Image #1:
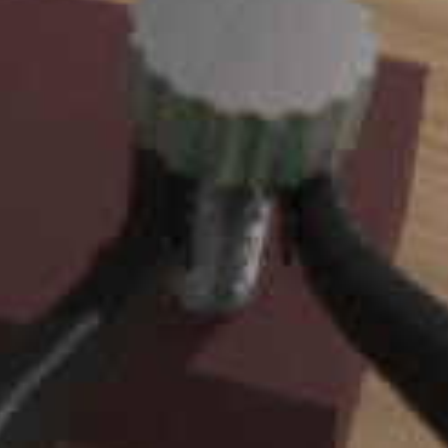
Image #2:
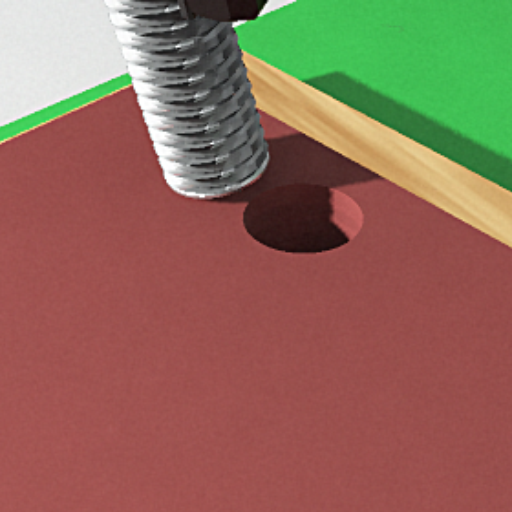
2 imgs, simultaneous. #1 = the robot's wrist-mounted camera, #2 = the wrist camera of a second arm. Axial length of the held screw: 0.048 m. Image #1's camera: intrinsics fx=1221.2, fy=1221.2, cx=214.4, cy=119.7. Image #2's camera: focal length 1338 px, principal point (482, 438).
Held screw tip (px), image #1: (211, 281)
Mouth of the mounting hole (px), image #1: (130, 272)
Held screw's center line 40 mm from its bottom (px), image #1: (246, 75)
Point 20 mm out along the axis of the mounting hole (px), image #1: (115, 194)
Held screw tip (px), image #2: (218, 168)
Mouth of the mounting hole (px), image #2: (303, 217)
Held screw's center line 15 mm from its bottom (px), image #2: (181, 47)
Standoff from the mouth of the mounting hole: 1.2 mm
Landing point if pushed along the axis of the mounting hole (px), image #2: (219, 177)
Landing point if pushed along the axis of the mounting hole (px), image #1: (211, 285)
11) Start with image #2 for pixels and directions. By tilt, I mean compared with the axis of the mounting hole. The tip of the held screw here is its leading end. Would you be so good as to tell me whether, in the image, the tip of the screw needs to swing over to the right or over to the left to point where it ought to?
It needs to swing 11° over to the left.
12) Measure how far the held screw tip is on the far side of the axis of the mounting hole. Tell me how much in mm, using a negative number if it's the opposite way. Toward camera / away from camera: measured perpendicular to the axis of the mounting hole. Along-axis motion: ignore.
7.9
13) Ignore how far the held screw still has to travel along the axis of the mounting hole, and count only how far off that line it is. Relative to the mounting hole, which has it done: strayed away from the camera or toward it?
away
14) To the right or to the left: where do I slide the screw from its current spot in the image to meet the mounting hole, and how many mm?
To the right, 8.8 mm
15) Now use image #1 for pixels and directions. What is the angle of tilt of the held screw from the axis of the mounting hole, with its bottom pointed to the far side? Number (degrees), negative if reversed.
-6
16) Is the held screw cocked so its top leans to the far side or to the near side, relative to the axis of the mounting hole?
Far side
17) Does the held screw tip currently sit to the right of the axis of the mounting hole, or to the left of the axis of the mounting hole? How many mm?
Right, 11.2 mm
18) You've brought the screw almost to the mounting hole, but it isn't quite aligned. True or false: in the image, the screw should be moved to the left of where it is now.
True
